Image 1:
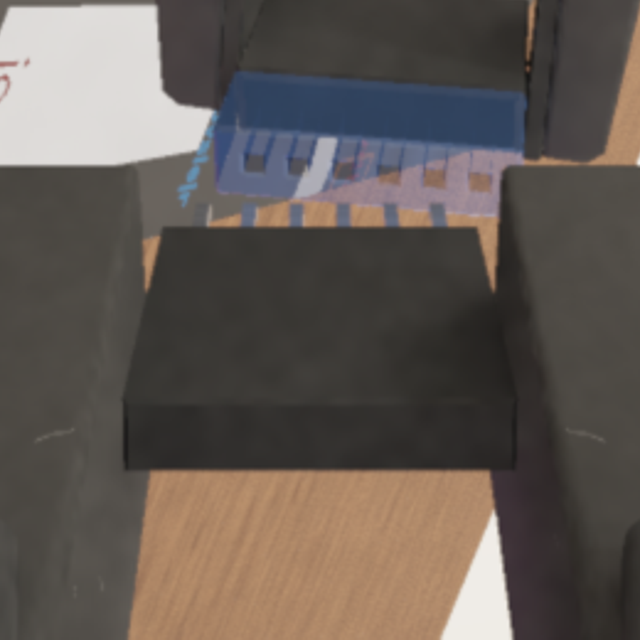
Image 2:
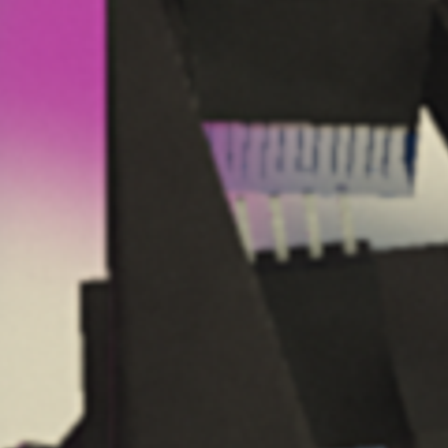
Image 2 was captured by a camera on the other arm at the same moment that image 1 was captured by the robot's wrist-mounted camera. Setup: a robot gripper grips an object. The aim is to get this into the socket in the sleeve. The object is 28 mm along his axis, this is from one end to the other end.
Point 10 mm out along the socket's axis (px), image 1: (346, 261)

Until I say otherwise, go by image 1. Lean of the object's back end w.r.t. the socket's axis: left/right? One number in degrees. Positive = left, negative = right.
-6.6

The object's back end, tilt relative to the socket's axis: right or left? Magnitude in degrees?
6.6° right
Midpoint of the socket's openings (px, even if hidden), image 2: (288, 175)
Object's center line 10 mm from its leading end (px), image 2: (269, 285)
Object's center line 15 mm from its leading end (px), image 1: (319, 314)
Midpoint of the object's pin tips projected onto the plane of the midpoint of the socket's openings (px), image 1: (327, 180)
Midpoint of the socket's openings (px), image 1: (364, 174)
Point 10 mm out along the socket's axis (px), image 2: (283, 253)
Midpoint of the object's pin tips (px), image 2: (256, 196)

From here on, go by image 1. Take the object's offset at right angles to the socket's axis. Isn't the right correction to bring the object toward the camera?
Yes

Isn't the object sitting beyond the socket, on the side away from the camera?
Yes
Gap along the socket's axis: 4 mm
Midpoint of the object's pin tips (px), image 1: (319, 209)

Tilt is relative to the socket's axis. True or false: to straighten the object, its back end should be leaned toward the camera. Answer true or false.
false

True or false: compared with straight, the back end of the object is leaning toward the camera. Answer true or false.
true
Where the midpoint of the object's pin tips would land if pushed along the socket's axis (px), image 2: (258, 168)

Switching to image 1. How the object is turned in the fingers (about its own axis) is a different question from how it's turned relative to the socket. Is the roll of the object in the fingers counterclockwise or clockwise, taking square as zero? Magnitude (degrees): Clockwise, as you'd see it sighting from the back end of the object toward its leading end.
0.0°
